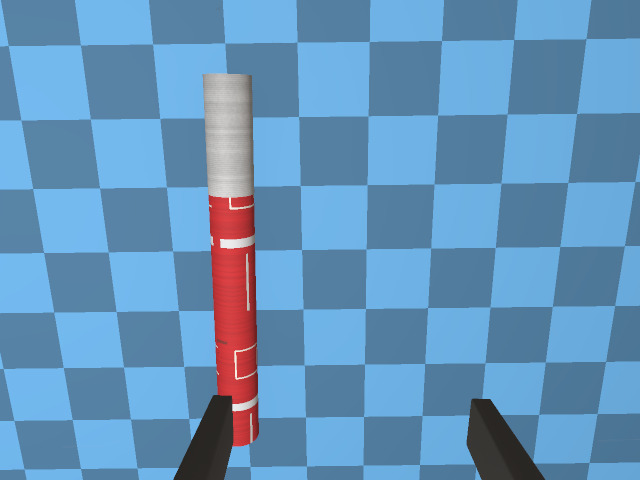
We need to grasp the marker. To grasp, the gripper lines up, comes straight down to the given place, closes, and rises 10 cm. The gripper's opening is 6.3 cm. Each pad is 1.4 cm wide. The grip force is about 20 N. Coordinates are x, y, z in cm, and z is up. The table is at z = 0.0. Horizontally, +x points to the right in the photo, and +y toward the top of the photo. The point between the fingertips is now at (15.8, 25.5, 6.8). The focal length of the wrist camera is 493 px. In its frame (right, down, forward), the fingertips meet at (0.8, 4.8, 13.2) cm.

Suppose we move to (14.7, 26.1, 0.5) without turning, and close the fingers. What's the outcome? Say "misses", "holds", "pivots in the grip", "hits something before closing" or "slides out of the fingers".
hits something before closing
